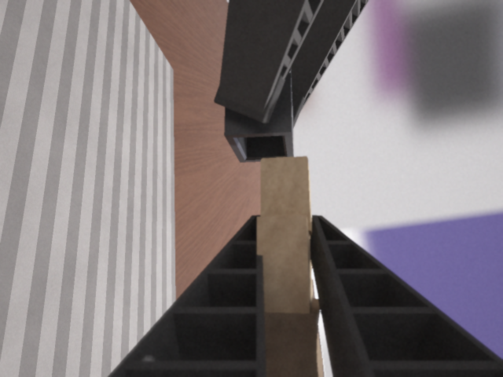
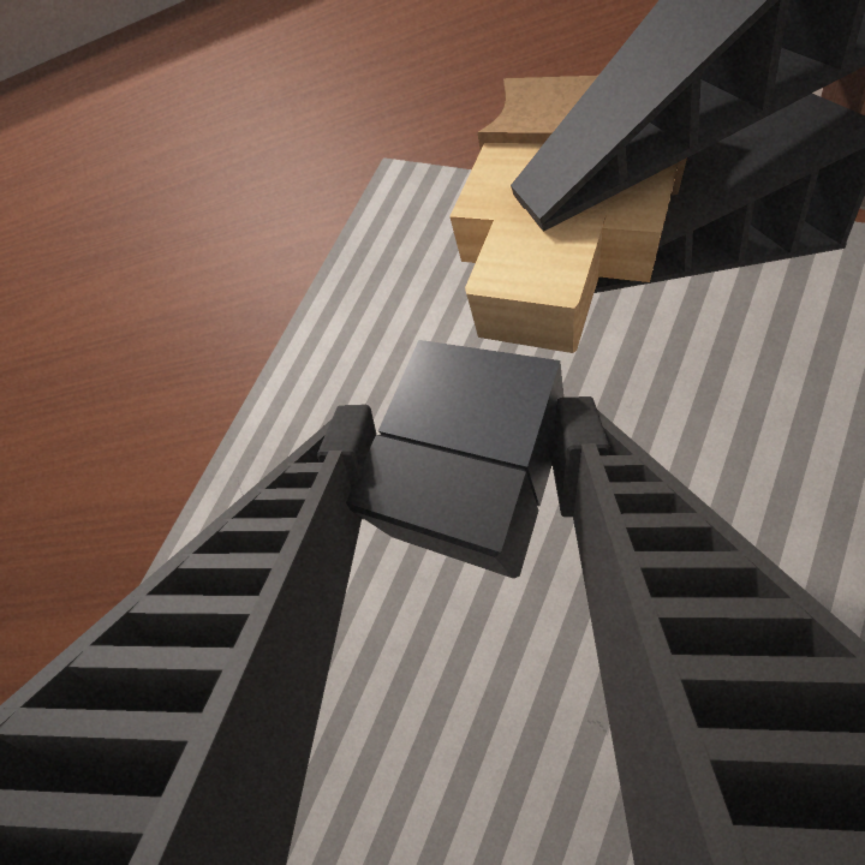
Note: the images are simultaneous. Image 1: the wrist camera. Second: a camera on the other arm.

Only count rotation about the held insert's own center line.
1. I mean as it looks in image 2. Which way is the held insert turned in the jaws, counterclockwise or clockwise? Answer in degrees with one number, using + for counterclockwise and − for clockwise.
-10
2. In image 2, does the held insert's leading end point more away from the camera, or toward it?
toward
